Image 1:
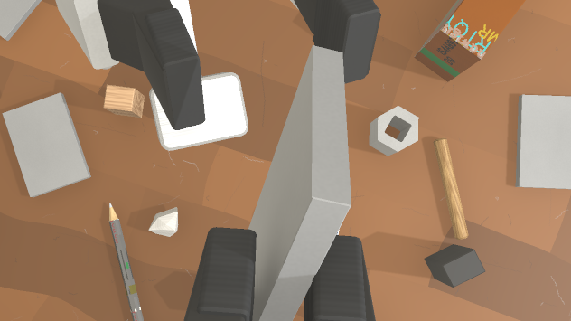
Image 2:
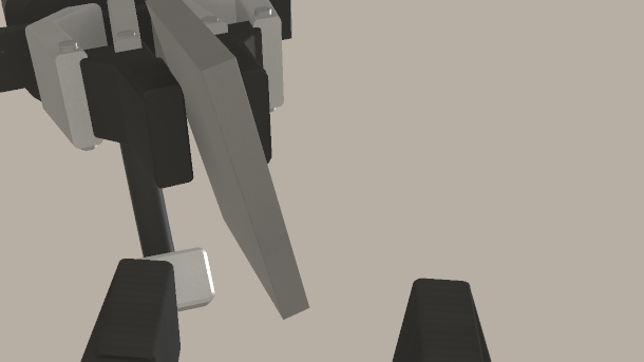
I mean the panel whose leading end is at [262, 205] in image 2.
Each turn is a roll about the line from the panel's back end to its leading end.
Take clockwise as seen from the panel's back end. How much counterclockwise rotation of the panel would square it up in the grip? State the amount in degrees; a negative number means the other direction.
+12.0
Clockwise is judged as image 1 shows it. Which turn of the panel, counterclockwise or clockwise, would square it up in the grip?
Counterclockwise
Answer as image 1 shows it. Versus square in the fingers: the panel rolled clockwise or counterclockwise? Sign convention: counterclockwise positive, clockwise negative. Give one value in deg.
-12.0
